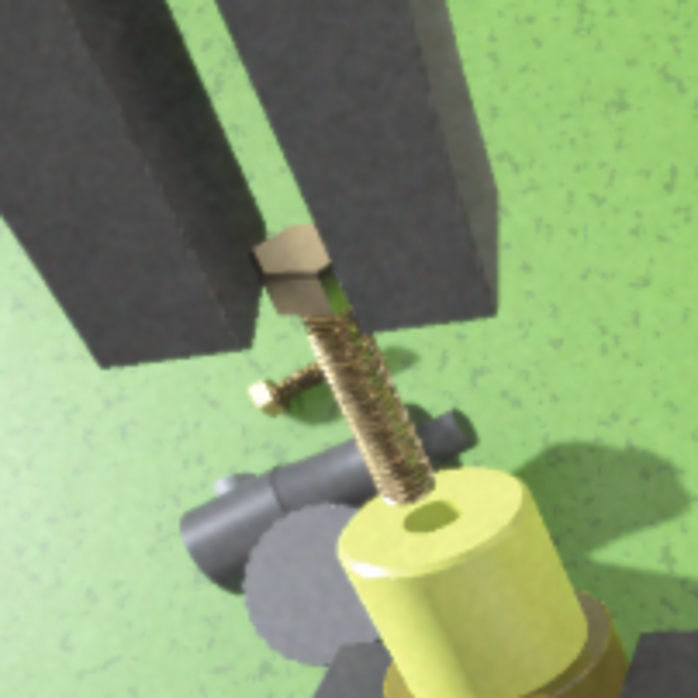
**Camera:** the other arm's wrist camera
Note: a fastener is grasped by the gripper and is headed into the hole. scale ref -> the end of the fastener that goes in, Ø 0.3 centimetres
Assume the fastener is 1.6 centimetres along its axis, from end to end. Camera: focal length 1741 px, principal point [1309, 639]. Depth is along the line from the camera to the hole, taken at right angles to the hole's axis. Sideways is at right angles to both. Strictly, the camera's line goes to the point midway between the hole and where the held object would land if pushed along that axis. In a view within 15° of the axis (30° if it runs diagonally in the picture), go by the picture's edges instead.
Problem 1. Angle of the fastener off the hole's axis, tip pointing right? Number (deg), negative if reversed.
-2
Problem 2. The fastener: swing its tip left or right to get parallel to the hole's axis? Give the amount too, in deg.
right, 2 degrees
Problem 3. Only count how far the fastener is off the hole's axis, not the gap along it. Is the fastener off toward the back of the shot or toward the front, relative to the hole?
Toward the front
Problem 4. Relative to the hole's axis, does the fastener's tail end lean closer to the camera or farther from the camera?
closer
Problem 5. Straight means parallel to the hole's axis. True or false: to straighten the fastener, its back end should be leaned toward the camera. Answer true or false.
false
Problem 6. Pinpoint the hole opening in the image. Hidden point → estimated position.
[433, 516]
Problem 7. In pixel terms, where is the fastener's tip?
[409, 489]
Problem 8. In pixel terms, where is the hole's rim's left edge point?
[402, 527]
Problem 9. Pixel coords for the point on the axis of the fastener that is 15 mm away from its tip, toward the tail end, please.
[311, 267]
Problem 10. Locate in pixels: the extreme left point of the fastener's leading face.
[382, 499]
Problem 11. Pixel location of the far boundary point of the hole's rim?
[426, 503]
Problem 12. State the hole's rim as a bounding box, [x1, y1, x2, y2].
[402, 499, 464, 534]
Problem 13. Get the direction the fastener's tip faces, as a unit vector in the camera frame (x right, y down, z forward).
[-0.04, 0.69, 0.73]
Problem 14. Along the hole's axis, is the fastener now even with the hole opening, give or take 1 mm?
no
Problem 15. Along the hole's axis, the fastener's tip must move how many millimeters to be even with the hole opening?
4.3 mm
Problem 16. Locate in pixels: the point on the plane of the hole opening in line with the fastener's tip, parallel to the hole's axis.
[439, 550]
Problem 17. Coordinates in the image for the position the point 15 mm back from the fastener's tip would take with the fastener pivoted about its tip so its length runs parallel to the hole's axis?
[291, 248]
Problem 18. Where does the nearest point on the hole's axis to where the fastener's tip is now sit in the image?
[404, 456]
